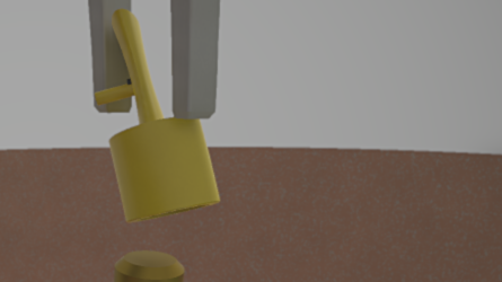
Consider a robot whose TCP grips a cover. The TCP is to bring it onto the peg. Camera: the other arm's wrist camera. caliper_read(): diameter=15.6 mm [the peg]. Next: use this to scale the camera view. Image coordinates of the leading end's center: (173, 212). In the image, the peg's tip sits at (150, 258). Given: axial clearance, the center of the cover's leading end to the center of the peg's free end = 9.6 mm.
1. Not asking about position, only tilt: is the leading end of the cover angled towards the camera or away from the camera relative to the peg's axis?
towards
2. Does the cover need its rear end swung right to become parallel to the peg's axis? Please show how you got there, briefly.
Leading end at (173, 212)
30 mm back along its center line: (142, 85)
If it were straight, that would be at (179, 75)
The difference has a component of 37.3 px left
At about 4.46 px/mm, that's 37.3 / 4.46 = 8.4 mm
Its rear end leans asin(8.4 / 30) = 16° that way, so its leading end points right
Final answer: yes
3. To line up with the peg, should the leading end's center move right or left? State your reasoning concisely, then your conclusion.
Leading end at (173, 212), peg at (150, 258)
Gap along the axis ≈ 9.6 mm
Pushed straight on, it lands at (170, 254)
Its miss has a component of 19.5 px right
Scale that way ≈ 4.45 px/mm
Offset = 19.5 / 4.45 = 4.4 mm
Final answer: left
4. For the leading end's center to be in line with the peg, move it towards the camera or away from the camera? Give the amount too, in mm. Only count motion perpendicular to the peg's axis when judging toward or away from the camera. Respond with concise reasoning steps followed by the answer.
Leading end at (173, 212), peg at (150, 258)
Gap along the axis ≈ 9.6 mm
Pushed straight on, it lands at (170, 254)
Its miss has a component of 5.8 px away from the camera
Scale that way ≈ 1.35 px/mm
Offset = 5.8 / 1.35 = 4.3 mm
Final answer: towards, 4.3 mm
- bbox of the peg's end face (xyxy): [124, 250, 176, 267]
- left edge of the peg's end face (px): (124, 256)
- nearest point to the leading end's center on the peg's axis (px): (153, 215)
